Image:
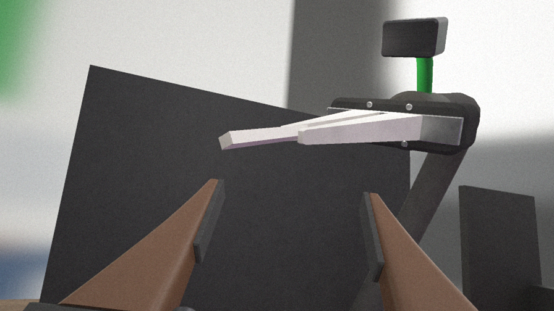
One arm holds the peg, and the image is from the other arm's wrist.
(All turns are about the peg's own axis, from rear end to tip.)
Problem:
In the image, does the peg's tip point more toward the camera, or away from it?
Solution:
toward

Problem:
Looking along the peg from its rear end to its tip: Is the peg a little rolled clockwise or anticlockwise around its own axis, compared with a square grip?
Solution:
clockwise

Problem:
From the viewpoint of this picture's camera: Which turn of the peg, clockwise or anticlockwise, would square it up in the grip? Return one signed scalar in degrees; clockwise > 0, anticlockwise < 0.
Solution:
+27.1

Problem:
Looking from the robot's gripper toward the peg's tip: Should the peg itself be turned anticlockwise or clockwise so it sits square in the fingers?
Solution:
anticlockwise

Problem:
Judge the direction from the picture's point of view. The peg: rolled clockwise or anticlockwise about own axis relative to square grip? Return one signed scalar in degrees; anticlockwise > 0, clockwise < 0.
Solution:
+27.1
